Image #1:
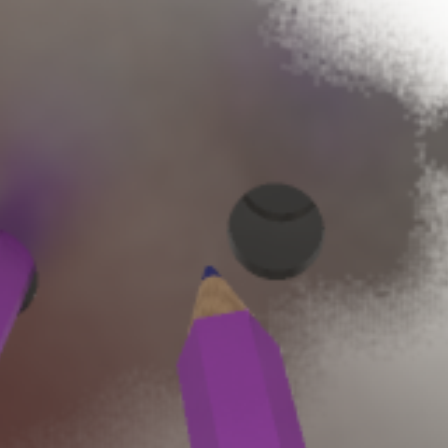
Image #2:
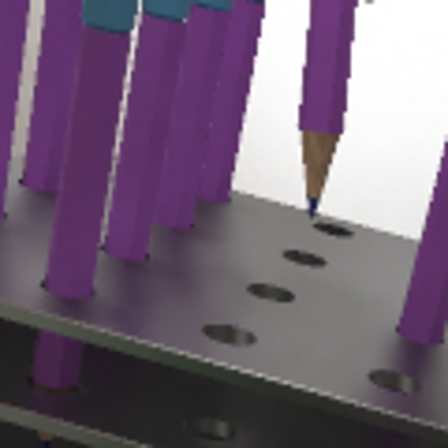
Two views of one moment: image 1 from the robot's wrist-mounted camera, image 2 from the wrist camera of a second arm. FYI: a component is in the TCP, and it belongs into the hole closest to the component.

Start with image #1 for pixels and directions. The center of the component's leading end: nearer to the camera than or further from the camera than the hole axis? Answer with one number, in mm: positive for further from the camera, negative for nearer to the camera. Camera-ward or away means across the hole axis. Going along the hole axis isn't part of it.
-1.6
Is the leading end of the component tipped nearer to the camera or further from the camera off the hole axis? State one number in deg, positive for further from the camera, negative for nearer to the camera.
-5
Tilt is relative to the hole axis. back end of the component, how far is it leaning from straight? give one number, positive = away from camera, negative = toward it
+5°
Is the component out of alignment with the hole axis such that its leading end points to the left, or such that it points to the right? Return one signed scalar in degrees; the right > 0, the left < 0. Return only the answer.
-10
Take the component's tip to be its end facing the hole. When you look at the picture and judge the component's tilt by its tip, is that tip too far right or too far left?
The tip is too far left.
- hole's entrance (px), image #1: (275, 232)
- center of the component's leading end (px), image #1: (209, 269)
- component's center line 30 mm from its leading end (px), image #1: (241, 417)
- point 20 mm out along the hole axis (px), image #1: (270, 294)
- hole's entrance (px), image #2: (270, 292)
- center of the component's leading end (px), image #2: (311, 218)
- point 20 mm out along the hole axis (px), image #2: (289, 207)
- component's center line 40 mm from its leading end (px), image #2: (331, 25)
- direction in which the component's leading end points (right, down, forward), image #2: [-0.11, 0.96, 0.26]
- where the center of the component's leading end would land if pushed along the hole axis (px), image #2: (292, 303)
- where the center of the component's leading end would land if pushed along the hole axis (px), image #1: (220, 209)
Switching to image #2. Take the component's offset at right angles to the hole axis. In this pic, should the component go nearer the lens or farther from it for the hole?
Farther
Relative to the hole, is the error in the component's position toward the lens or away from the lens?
Toward the lens
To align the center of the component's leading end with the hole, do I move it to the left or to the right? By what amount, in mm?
left, 5.3 mm
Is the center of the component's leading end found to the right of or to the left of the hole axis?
right
